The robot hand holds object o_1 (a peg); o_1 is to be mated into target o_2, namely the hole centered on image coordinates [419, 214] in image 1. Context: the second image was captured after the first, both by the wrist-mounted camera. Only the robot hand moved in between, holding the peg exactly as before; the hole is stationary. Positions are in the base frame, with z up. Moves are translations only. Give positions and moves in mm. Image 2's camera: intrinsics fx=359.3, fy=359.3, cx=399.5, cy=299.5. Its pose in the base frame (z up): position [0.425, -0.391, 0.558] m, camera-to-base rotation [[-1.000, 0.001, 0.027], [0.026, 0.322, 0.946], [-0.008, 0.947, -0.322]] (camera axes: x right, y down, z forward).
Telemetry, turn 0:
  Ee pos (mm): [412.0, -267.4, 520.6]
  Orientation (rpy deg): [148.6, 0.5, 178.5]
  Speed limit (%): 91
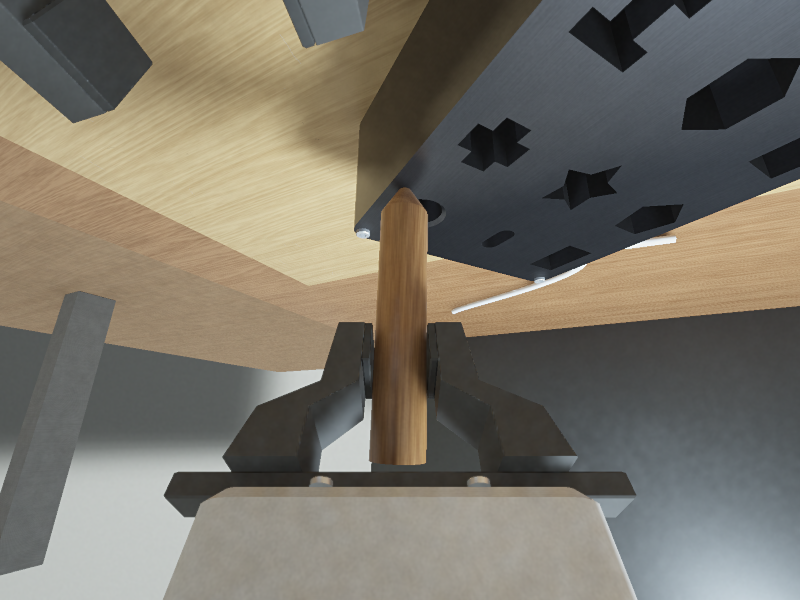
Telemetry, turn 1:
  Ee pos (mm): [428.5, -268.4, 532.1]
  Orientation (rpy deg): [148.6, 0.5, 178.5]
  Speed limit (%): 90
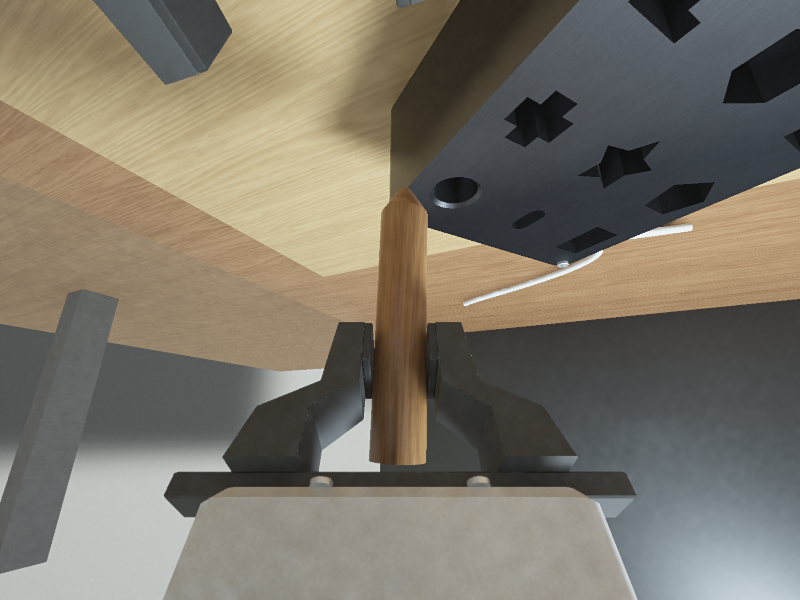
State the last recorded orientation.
[148.6, 0.5, 178.5]

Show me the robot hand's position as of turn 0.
[412.0, -267.4, 520.6]

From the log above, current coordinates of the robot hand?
[428.5, -268.4, 532.1]
